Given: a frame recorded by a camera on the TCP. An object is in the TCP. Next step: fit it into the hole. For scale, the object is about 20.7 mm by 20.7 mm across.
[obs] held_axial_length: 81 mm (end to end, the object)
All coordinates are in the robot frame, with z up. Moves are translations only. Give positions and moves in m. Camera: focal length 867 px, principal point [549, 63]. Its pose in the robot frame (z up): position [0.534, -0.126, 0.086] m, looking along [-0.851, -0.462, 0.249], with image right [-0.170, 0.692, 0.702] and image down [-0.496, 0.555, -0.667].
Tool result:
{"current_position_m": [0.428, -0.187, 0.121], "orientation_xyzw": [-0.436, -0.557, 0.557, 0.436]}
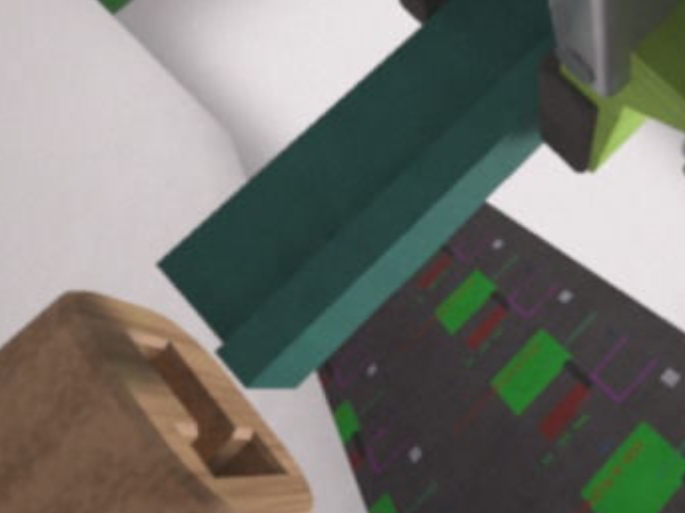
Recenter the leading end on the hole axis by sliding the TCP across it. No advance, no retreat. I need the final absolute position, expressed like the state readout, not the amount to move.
[0.429, -0.181, 0.121]
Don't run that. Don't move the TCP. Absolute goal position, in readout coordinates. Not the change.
[0.428, -0.187, 0.121]
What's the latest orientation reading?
[-0.436, -0.557, 0.557, 0.436]
